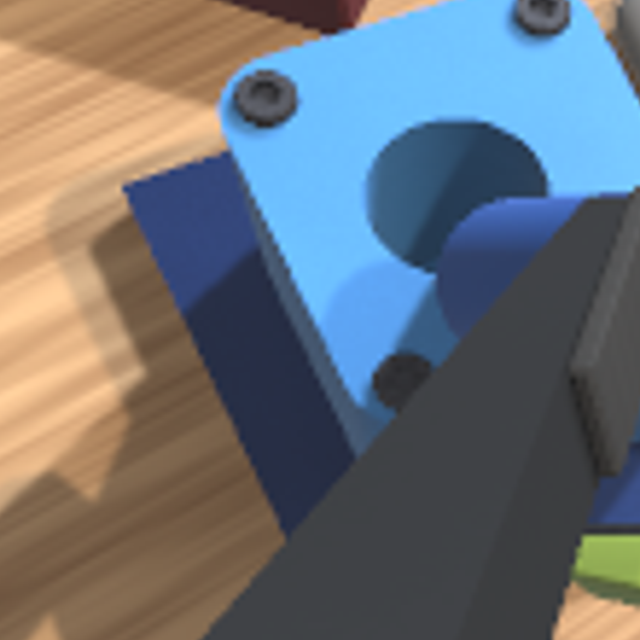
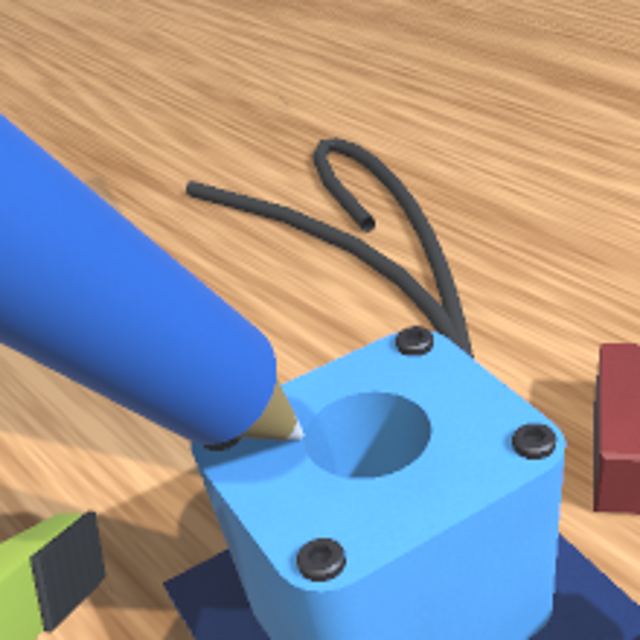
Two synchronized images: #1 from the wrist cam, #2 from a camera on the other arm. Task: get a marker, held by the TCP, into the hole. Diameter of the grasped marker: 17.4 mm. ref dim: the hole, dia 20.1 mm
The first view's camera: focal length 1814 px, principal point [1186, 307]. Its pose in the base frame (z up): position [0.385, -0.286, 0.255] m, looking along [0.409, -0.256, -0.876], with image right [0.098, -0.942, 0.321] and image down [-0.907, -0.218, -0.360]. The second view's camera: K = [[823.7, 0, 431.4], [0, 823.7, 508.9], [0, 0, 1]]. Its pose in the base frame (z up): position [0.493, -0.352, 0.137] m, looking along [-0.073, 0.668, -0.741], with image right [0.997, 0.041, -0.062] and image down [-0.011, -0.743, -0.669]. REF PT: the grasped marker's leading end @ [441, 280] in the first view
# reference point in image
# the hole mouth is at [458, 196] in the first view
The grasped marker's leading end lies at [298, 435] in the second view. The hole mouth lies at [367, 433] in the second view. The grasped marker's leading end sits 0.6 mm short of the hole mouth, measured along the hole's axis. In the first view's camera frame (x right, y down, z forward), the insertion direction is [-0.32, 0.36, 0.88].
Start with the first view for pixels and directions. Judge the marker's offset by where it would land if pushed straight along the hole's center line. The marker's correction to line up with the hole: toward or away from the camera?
Away
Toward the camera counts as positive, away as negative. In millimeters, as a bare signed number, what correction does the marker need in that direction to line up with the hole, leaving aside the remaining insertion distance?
-11
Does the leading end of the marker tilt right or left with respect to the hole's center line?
left
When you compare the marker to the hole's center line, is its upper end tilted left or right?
right
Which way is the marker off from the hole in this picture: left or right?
left
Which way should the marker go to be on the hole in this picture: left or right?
right
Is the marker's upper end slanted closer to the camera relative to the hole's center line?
yes
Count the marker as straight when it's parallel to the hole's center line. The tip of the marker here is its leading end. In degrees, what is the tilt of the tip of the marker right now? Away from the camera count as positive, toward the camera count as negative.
+24°
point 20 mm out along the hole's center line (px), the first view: [453, 117]
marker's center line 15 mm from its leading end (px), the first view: [493, 281]
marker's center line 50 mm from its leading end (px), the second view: [64, 279]
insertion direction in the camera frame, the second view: [0.06, 0.67, 0.74]
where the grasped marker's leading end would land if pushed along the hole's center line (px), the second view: [299, 437]
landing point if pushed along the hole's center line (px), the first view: [441, 282]
